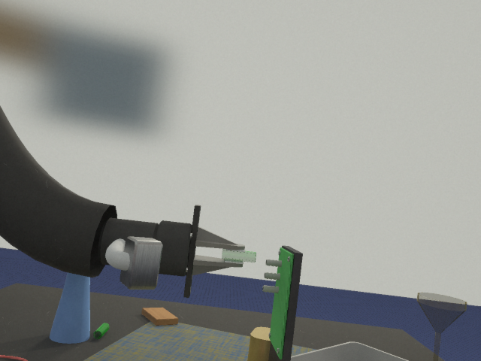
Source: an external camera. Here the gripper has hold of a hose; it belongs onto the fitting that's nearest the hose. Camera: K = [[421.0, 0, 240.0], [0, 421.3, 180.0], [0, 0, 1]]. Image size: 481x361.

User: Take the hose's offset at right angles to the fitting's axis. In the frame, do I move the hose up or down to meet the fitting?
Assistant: down
